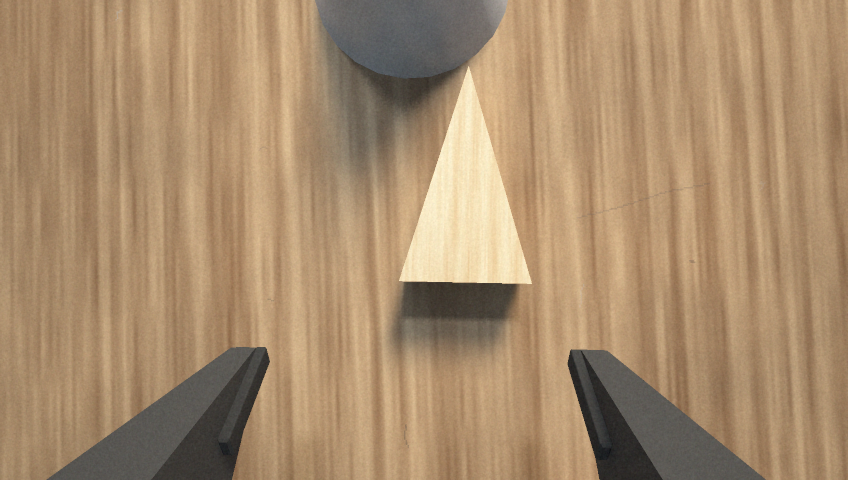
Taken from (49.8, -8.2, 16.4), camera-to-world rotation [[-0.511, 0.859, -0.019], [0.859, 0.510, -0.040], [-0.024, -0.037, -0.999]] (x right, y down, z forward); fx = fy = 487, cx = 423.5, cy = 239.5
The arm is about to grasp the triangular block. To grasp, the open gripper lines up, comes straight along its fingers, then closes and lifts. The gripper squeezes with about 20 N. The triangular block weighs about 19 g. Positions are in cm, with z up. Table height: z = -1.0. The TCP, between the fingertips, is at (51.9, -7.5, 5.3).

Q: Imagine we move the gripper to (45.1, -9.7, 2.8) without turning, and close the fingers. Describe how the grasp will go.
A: A finger catches its edge, and pushes it aside.
